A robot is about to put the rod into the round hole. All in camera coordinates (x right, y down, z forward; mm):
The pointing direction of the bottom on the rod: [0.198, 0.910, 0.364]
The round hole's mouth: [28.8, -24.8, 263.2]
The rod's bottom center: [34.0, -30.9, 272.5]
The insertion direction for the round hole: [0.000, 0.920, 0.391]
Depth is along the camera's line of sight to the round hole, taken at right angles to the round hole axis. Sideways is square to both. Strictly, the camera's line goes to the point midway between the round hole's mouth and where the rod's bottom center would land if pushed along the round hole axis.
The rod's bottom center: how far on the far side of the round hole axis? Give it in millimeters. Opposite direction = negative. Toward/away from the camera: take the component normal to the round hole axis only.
11.5

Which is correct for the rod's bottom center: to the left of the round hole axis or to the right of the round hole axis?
right

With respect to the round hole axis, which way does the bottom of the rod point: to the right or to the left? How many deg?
right, 11 degrees
